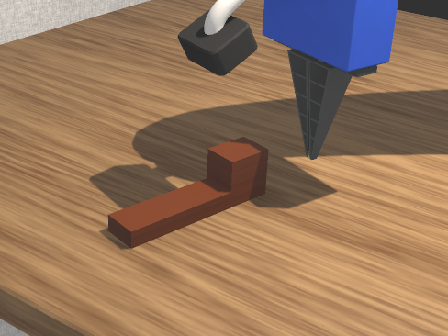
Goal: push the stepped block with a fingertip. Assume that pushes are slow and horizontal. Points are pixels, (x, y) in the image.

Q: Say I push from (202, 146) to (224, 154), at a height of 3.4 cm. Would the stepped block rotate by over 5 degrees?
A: Yes.
